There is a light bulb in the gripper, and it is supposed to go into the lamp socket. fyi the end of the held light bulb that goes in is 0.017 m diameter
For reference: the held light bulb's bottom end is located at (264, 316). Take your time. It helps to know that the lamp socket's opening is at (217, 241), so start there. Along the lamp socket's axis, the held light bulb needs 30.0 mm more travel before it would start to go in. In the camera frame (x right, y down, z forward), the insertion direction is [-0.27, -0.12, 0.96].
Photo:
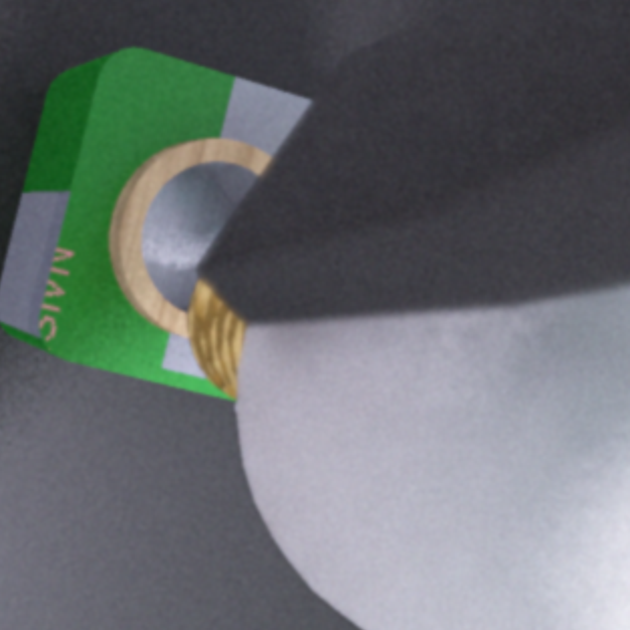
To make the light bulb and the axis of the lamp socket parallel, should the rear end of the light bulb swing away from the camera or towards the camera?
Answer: Towards
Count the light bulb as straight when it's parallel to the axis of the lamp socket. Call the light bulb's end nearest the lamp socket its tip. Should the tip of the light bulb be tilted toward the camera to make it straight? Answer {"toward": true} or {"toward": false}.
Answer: {"toward": false}
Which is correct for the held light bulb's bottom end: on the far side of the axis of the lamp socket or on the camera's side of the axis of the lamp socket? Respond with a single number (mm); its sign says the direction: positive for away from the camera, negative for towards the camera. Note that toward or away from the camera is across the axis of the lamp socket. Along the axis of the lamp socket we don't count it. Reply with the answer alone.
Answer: -5
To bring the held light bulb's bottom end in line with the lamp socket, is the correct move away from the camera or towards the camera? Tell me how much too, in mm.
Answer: Away, 5 mm
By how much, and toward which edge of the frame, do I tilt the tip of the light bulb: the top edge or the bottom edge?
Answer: 4° toward the bottom edge
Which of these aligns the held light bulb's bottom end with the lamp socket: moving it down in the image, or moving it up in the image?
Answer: Up
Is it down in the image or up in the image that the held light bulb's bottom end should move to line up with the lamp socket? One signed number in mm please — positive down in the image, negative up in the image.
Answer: -7
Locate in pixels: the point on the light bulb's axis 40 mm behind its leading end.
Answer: (513, 407)
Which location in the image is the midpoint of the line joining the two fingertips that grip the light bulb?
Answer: (486, 388)
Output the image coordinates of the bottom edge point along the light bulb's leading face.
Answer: (250, 395)
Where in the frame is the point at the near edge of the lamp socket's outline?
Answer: (142, 230)
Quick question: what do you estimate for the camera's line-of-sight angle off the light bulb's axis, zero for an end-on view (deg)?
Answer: 27°
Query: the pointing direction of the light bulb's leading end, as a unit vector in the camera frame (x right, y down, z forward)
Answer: [-0.33, -0.20, 0.92]
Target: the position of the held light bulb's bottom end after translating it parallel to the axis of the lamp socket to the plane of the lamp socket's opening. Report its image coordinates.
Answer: (168, 296)
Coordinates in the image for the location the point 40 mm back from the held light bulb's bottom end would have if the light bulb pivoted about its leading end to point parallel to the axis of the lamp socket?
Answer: (480, 362)
